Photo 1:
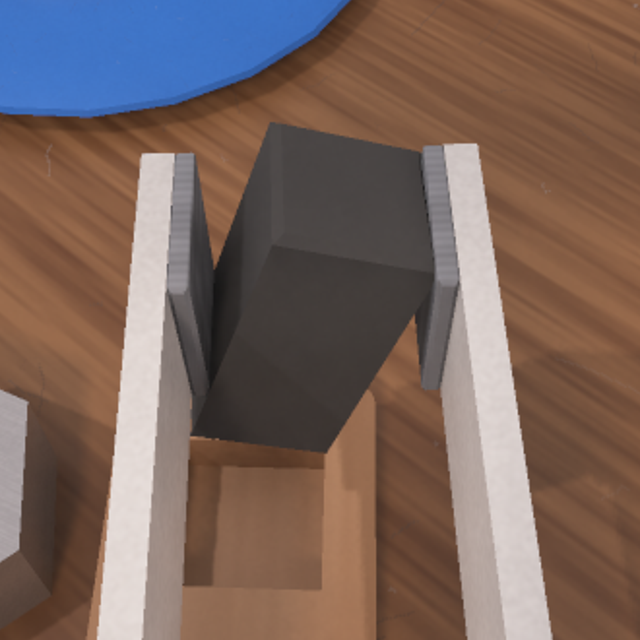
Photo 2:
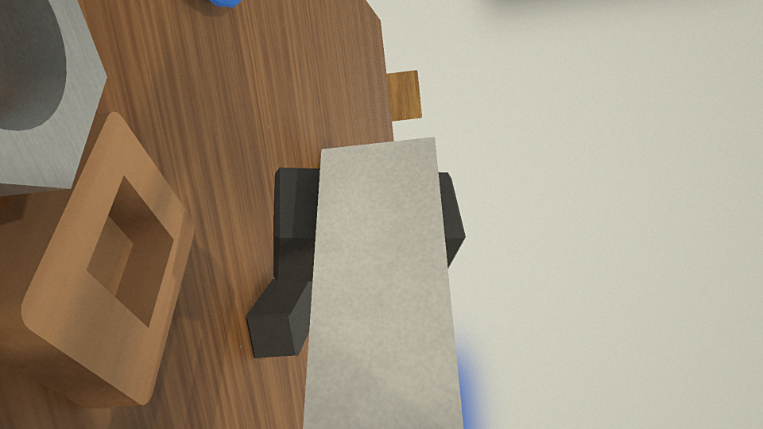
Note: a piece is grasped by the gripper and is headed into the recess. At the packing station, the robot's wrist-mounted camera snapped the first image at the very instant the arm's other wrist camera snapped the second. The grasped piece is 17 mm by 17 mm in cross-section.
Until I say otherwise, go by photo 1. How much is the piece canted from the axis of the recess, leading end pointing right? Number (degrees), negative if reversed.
-19.1

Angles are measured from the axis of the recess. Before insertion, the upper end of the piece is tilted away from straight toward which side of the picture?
Right

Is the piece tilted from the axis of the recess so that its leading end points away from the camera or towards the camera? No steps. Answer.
towards

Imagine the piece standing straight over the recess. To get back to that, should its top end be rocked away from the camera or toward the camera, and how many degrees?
Toward the camera, 2.9 degrees.

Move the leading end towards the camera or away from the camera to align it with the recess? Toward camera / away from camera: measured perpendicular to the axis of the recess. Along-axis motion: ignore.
towards

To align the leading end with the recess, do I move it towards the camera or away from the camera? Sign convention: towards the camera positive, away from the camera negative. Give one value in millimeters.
5.1

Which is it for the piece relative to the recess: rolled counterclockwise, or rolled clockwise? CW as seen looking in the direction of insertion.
counterclockwise

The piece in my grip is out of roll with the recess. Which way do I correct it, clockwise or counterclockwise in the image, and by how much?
Clockwise, by 3.2°.
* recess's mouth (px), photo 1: (246, 511)
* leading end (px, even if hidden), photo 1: (257, 389)
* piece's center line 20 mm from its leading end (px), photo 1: (303, 294)
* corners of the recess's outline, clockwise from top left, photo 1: (178, 438), (325, 442), (321, 590), (162, 585)
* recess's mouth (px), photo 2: (136, 252)
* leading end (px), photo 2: (274, 225)
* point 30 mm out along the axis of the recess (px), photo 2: (281, 239)
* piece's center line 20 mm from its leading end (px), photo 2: (369, 226)
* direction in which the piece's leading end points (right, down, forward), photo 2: [-0.98, -0.01, -0.21]
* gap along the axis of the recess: 27.0 mm
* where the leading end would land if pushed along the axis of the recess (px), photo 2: (150, 237)
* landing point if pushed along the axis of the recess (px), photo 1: (268, 474)

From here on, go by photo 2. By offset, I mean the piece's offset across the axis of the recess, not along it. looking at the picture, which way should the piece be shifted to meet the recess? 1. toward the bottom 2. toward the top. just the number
1

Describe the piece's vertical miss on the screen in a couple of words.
Too far up

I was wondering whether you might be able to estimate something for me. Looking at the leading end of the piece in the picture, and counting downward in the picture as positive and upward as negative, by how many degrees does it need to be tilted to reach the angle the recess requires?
+5.7°

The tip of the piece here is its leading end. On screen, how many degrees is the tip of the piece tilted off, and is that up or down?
5.7°, up
